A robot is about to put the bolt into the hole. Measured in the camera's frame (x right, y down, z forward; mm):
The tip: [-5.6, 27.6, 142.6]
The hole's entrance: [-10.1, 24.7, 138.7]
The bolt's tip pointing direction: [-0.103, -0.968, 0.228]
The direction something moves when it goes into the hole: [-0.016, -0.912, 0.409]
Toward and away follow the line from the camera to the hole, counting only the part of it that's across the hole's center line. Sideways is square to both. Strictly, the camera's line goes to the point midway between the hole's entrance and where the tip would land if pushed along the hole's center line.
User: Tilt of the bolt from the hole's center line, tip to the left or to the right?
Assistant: left
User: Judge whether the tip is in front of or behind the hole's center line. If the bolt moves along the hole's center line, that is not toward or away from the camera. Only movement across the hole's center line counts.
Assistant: behind
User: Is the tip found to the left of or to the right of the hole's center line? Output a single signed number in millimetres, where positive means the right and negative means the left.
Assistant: 4.8
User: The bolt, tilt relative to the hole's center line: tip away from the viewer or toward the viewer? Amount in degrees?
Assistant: toward, 10.6°
